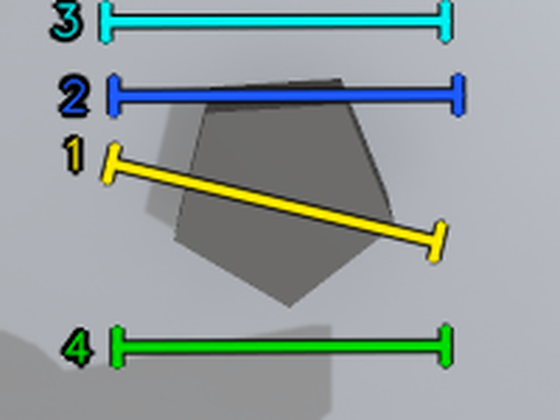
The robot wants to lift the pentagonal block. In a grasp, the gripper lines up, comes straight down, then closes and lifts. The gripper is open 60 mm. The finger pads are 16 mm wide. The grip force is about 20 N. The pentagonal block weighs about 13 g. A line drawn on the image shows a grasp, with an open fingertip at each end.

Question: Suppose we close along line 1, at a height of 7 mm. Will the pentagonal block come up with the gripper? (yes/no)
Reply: yes
